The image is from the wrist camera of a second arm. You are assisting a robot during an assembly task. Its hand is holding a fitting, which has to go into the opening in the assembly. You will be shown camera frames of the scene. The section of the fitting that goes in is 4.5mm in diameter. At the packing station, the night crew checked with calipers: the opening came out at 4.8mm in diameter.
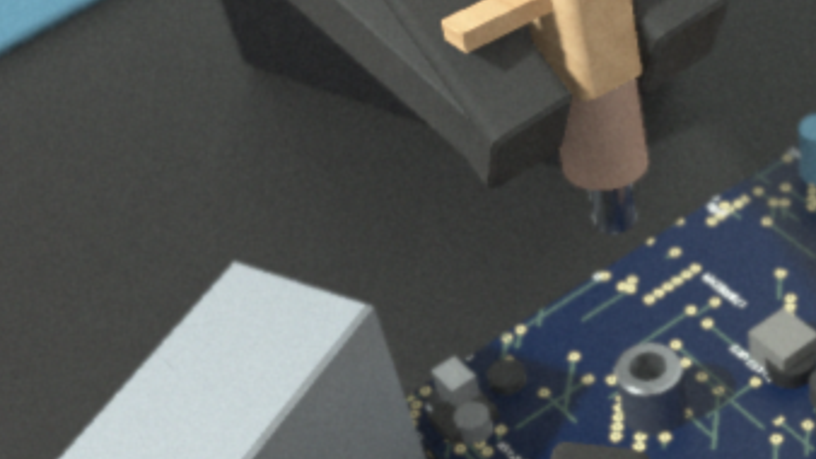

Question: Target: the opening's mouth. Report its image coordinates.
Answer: [648, 366]
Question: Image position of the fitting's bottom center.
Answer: [615, 221]
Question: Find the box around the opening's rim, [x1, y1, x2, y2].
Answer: [628, 351, 667, 381]
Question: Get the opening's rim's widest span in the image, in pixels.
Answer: 39 px
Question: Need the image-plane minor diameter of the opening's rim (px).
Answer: 29 px
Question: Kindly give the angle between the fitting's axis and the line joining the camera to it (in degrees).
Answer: 53 degrees
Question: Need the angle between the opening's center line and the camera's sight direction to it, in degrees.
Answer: 42 degrees
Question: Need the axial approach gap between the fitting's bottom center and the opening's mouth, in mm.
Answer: 27 mm
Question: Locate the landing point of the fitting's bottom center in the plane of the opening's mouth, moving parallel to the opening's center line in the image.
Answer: [640, 386]
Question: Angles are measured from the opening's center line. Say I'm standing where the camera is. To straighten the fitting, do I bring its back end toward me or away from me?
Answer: Toward
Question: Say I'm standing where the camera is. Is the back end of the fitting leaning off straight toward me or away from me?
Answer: Away
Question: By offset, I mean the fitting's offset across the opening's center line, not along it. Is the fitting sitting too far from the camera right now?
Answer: No
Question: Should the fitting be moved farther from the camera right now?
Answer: Yes
